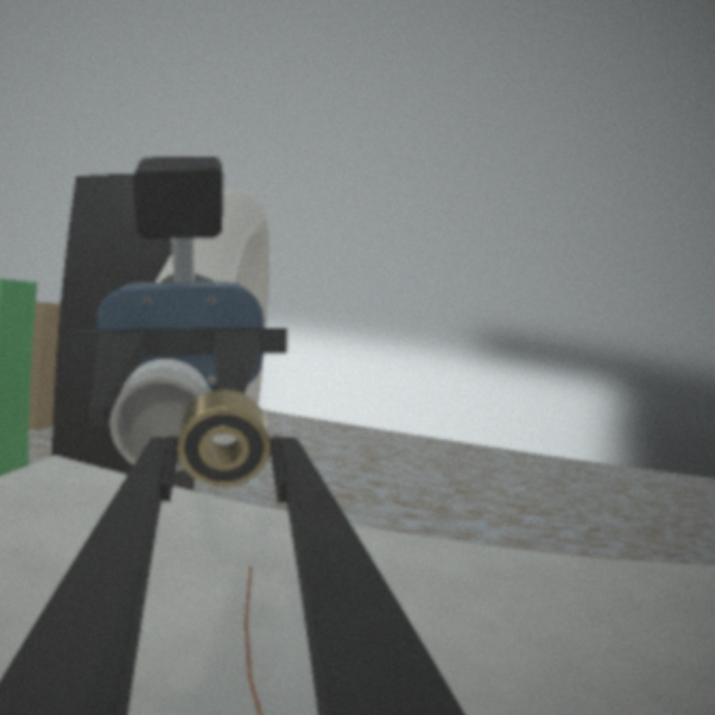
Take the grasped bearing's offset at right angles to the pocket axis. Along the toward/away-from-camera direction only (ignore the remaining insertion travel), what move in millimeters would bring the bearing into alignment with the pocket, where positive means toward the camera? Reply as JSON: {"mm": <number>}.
{"mm": -1.8}

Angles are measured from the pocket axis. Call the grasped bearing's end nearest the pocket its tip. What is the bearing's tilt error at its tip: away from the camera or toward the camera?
The tip is off by 8° toward the camera.

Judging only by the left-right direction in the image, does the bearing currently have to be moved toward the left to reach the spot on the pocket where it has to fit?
Yes

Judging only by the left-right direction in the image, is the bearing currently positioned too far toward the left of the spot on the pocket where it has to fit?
No
